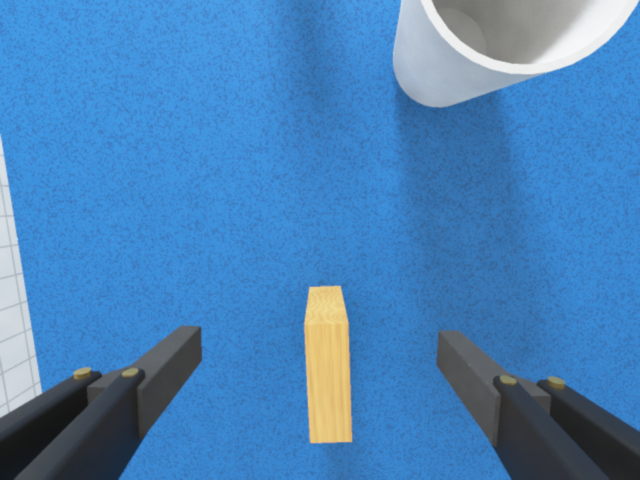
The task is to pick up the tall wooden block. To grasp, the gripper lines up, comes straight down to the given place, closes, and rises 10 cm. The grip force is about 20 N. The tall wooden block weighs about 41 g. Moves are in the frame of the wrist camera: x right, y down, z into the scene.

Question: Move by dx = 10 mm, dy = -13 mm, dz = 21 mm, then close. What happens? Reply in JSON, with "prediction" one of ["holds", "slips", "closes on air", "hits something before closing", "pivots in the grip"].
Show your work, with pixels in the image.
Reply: Open fingertips: [235, 307] and [443, 310]
Their height above the table: 35 mm
Way in: clear.
The fingers overlap it by 28 mm from their tips.
Width at the pads: 19 mm
Once gripped, the pads press on it head-on.
Weight: about 41 g
Center of mass: [327, 352], 25 mm horizontally from the middle of where it's gripped
The pads can hold that.
Answer: {"prediction": "holds"}

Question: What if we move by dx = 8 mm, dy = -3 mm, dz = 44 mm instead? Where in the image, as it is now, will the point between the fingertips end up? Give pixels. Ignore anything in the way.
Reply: [333, 317]

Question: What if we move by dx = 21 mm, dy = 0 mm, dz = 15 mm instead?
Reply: [361, 336]
